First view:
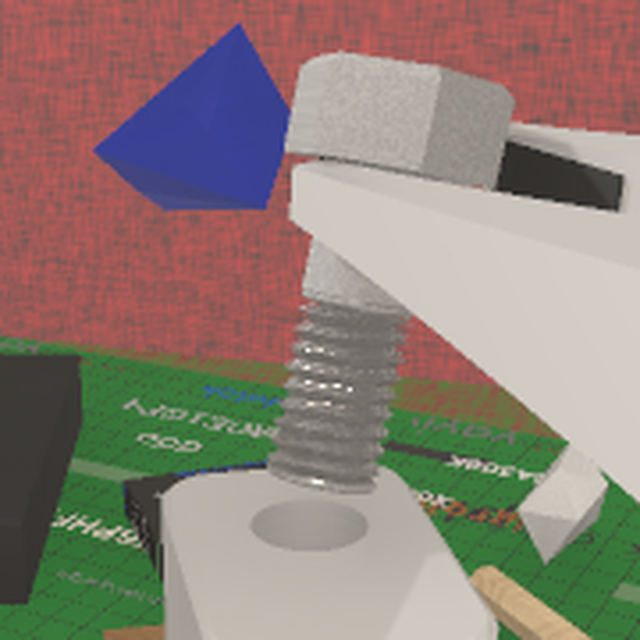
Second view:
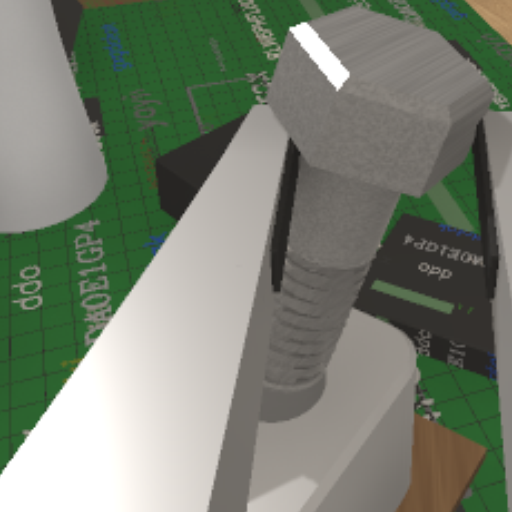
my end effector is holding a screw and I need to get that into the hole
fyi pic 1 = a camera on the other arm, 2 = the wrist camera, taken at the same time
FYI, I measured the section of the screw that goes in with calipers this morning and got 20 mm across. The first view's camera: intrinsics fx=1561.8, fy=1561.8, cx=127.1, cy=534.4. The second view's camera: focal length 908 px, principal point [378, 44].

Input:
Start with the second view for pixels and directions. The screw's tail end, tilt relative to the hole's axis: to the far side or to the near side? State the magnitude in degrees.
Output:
Far side, 1 degree
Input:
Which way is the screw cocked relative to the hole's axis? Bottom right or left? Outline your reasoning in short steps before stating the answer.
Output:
Bottom at [277, 354]
50 mm back along its center line: [360, 145]
If it were straight, that would be at [266, 140]
The difference has a component of 94.2 px right
At about 5.9 px/mm, that's 94.2 / 5.9 = 16.0 mm
Its tail end leans asin(16.0 / 50) = 19° that way, so its bottom points left
Final answer: Left
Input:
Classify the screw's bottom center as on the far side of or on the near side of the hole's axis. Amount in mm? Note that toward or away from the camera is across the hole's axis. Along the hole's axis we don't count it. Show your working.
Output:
The second view: bottom at [277, 354], hole at [275, 379]
The first view: bottom at [320, 480], hole at [309, 524]
Let g be the gap along the axis, d the offset away from the second view's camera, and s the offset to the right in the second view
s ≈ 0.6 mm
In the second view it looks 4.5 mm out along the axis: 0.67 g + 0.75 d = 4.5
In the first view it looks 1.7 mm across the axis (right is positive): -0.78 d + 0.62 s = 1.7
Solving: g = 8.6 mm, d = -1.7 mm
Final answer: Near side, 1.7 mm
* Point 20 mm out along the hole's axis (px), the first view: [310, 418]
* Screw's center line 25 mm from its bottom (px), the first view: [350, 337]
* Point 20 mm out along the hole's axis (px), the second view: [271, 305]
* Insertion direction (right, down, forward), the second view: [-0.02, 0.88, 0.47]
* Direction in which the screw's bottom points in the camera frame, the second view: [-0.33, 0.86, 0.40]
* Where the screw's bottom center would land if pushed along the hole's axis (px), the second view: [278, 386]
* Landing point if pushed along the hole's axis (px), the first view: [319, 526]
